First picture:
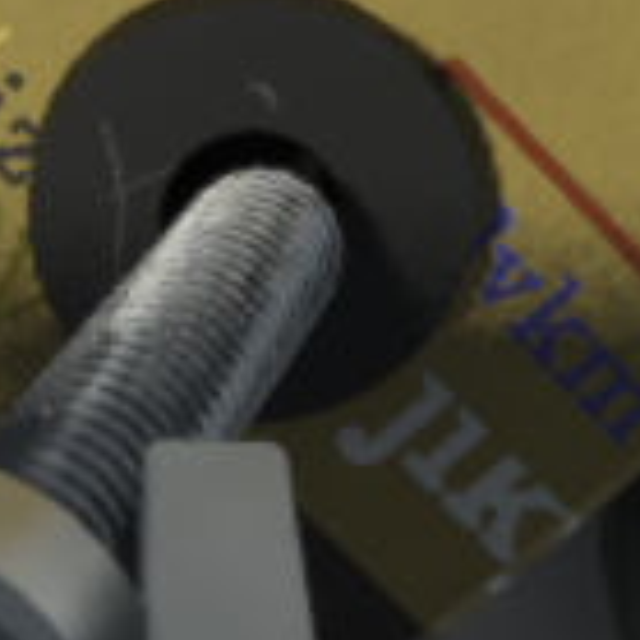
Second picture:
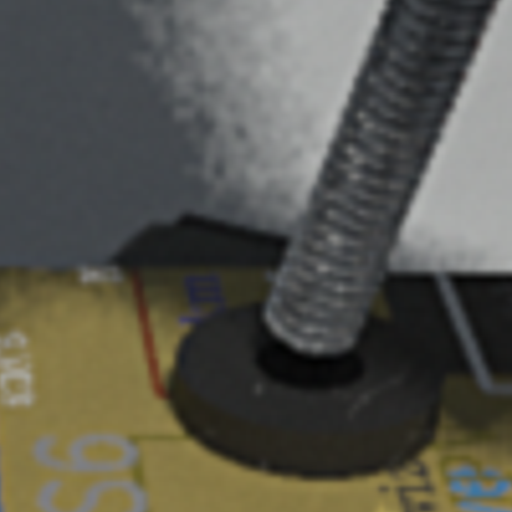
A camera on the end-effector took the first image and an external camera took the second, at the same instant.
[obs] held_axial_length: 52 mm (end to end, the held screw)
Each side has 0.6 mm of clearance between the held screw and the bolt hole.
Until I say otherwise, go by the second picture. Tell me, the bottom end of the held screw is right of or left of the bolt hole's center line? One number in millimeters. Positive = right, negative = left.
-0.3
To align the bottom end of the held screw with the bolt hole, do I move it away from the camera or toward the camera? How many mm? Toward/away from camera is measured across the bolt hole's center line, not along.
toward, 0.4 mm
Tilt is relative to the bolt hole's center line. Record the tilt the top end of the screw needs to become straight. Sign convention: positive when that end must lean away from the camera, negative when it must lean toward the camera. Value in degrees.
10°
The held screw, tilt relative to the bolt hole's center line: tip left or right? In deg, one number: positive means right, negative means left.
-13
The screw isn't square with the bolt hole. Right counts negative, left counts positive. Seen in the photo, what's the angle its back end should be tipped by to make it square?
13°
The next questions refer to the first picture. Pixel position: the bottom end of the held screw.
[265, 245]
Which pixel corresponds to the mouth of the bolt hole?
[251, 218]
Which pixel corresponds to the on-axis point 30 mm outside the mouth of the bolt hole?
[290, 473]
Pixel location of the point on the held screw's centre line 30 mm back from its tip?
[82, 485]
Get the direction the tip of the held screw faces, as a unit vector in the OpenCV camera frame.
[0.28, -0.29, 0.92]
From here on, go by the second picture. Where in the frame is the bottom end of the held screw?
[310, 323]
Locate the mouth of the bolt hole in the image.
[309, 364]
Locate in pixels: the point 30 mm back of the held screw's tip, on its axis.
[431, 26]
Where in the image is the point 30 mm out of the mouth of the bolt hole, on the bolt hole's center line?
[344, 22]
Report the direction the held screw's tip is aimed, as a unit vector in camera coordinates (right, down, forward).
[-0.27, 0.74, 0.62]
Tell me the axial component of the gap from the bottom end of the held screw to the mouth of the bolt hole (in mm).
3.5 mm
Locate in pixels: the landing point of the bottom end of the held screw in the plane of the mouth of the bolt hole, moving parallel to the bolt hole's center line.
[306, 361]
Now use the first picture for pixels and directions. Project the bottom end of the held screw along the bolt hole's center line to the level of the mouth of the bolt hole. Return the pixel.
[261, 221]
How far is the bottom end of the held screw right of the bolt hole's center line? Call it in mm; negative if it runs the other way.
0.5
